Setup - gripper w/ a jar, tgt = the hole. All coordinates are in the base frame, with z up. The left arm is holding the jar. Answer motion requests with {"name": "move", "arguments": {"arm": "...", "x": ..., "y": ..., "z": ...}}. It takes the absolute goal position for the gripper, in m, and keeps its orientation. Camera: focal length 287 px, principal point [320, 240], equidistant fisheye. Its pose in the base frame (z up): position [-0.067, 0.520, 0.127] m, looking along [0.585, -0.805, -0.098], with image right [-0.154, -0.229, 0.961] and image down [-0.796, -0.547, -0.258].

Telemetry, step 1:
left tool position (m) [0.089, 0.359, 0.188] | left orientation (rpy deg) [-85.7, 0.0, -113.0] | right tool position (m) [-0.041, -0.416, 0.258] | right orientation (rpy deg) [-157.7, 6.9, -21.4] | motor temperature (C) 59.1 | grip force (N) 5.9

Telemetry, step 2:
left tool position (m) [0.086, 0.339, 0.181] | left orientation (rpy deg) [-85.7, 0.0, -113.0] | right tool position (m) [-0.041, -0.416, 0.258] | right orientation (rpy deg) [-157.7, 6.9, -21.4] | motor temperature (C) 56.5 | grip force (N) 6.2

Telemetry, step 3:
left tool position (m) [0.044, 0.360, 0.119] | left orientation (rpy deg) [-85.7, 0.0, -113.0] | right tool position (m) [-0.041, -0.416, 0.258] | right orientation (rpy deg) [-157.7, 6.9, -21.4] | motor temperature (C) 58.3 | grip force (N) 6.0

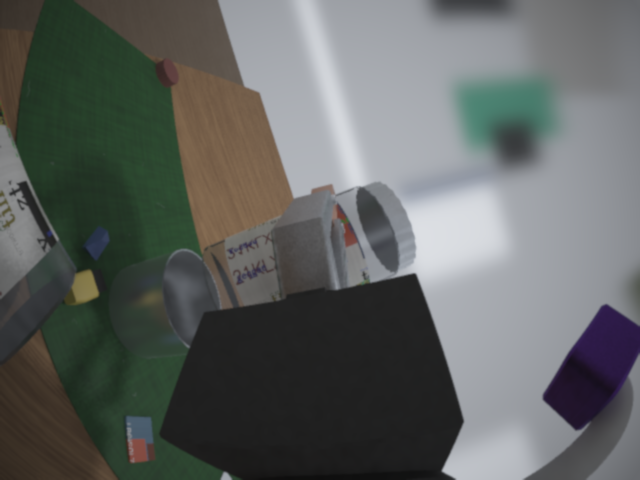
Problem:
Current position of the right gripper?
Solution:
[-0.041, -0.416, 0.258]
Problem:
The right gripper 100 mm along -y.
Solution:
{"name": "move", "arguments": {"arm": "right", "x": -0.041, "y": -0.516, "z": 0.258}}
